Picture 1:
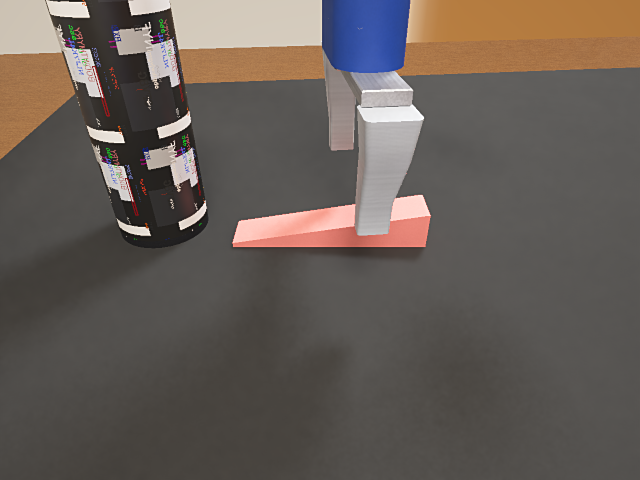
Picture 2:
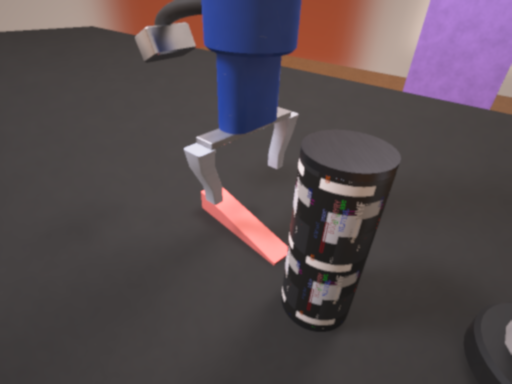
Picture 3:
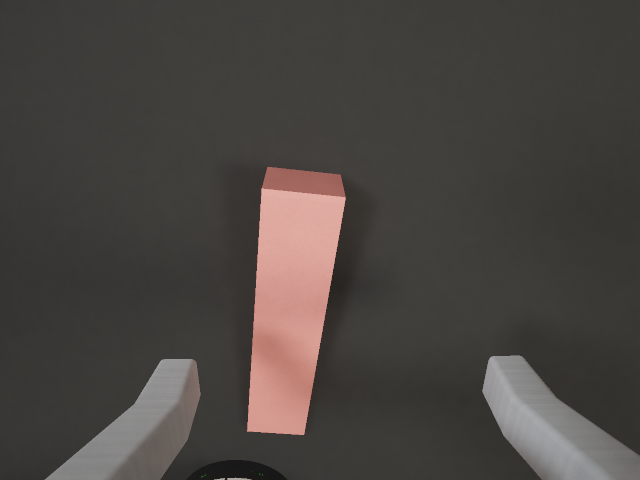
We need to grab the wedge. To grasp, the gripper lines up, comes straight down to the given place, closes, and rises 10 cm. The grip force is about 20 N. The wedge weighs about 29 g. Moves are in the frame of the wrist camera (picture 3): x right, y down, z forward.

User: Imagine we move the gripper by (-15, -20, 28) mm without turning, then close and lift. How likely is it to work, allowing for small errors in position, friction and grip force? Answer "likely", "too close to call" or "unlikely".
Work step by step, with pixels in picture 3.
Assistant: Open fingertips: (173, 295) and (410, 293)
Their height above the table: 11 mm
Way in: clear.
The fingers overlap it by 5 mm from their tips.
Width at the pads: 24 mm
Once gripped, the pads press on it about 5° from head-on.
Weight: about 29 g
Center of mass: (291, 294), 3 mm horizontally from the middle of where it's gripped
The pads can hold that.
Answer: likely
